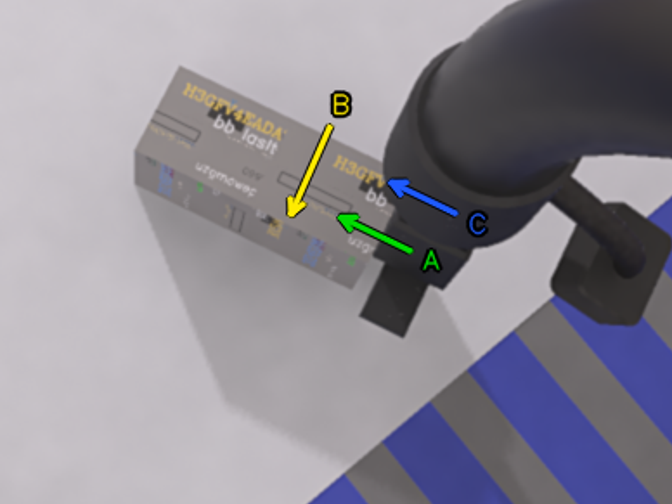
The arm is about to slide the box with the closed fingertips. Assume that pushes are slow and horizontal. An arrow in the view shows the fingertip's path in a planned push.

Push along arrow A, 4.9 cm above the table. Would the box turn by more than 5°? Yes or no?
No
